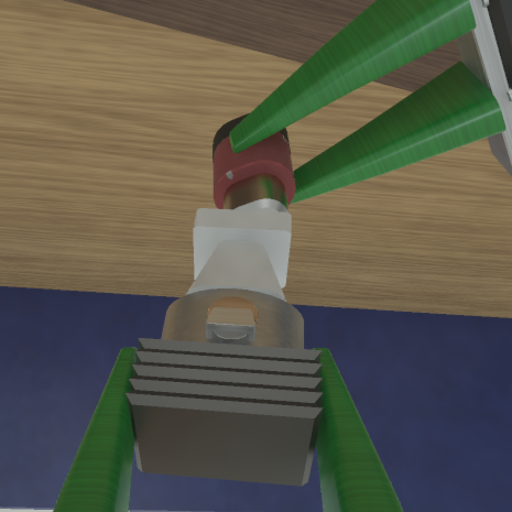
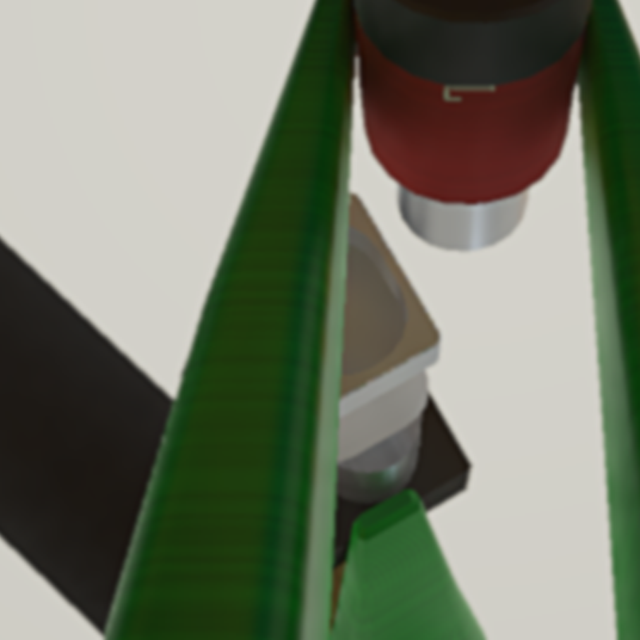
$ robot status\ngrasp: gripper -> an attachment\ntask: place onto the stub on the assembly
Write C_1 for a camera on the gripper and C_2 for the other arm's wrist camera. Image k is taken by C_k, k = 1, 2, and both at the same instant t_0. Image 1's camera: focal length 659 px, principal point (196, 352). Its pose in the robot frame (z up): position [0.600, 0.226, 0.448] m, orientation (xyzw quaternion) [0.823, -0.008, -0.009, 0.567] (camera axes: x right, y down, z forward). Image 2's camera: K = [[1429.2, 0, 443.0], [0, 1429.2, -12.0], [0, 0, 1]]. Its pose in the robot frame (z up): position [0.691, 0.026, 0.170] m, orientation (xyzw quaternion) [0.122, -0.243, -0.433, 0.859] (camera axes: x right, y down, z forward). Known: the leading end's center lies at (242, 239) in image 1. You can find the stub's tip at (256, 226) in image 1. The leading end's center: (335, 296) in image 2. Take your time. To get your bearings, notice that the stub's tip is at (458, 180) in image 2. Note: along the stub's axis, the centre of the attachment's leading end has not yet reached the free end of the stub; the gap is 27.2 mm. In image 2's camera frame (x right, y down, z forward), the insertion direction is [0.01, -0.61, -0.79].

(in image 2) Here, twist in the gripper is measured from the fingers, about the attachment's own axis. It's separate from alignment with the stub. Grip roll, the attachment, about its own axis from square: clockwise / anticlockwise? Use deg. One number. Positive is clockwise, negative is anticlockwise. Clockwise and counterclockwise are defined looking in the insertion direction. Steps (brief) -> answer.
Across its leading end, its midline runs from (268, 331) to (399, 262)
Square in the fingers, that would run from (268, 331) to (399, 261)
So it's rolled about 0°
Answer: 0

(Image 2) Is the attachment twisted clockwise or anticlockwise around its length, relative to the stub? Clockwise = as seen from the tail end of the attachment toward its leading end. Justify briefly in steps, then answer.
Across its leading end, its midline runs from (268, 331) to (399, 262)
Matched to the stub, that would run from (260, 304) to (408, 288)
So it's rolled about 23° clockwise
Answer: Clockwise

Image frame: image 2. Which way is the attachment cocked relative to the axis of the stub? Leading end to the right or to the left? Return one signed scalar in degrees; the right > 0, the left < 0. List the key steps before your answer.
Leading end at (335, 296)
50 mm back along its center line: (342, 401)
If it were straight, that would be at (348, 430)
The difference has a component of 6.1 px to the left
At about 6.01 px/mm, that's 6.1 / 6.01 = 1.0 mm
Its tail end leans asin(1.0 / 50) = 1° that way, so its leading end points to the right
Answer: 1

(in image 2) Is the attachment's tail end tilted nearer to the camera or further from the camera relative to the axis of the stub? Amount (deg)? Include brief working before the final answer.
Leading end at (335, 296)
50 mm back along its center line: (342, 401)
If it were straight, that would be at (348, 430)
The difference has a component of 28.8 px further from the camera
At about 5.83 px/mm, that's 28.8 / 5.83 = 4.9 mm
Its tail end leans asin(4.9 / 50) = 6° that way, so its leading end points nearer to the camera
Answer: Further, 6°

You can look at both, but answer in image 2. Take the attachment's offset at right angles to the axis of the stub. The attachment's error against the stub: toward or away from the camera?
Toward
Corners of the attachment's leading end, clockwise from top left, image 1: (196, 207), (292, 211), (285, 269), (197, 264)
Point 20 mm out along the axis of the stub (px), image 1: (260, 265)
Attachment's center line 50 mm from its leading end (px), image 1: (228, 376)
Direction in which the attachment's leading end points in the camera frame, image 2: [0.04, -0.53, -0.84]
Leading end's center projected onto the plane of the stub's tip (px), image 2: (325, 198)
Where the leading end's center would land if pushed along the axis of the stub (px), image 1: (239, 185)

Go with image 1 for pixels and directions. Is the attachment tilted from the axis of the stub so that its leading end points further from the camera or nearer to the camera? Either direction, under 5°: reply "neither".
neither

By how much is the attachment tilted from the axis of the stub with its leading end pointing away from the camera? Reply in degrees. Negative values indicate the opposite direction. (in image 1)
-1
